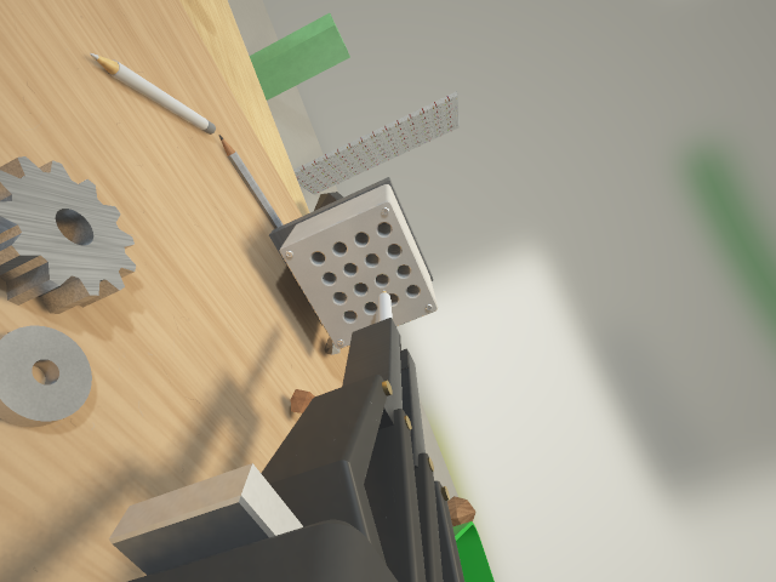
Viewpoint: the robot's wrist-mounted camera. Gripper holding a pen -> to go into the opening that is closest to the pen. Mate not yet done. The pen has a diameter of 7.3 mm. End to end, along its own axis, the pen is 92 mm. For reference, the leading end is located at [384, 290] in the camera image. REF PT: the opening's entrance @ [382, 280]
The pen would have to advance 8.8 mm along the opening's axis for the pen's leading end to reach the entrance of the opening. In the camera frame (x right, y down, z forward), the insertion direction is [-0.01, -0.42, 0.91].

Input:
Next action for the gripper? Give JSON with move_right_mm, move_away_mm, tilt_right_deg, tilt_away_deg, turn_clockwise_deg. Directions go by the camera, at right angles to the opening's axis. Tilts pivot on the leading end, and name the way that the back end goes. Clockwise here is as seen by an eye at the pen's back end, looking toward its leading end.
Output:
{"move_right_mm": -1.1, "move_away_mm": -2.8, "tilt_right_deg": -1, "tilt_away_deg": 3, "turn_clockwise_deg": 0}
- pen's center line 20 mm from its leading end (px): [384, 303]
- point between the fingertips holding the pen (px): [384, 349]
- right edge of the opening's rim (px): [388, 280]
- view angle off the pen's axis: 22 degrees
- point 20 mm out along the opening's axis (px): [382, 294]
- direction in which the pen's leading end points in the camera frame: [-0.03, -0.38, 0.92]
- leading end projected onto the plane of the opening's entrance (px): [383, 284]
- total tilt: 3 degrees
